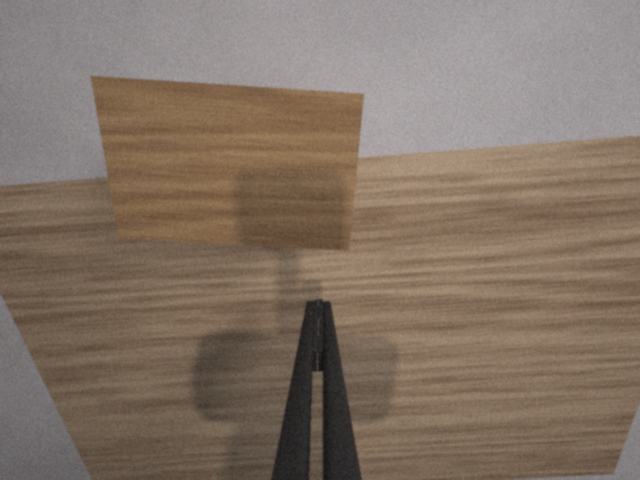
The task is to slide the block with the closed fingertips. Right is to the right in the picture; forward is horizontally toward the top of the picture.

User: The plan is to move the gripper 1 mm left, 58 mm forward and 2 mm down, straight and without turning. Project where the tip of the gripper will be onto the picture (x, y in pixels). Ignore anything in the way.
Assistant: (316, 200)

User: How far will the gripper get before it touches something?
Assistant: About 37 mm

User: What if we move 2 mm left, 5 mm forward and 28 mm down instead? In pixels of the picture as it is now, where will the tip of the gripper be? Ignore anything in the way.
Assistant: (315, 277)

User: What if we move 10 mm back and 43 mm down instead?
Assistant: (318, 287)
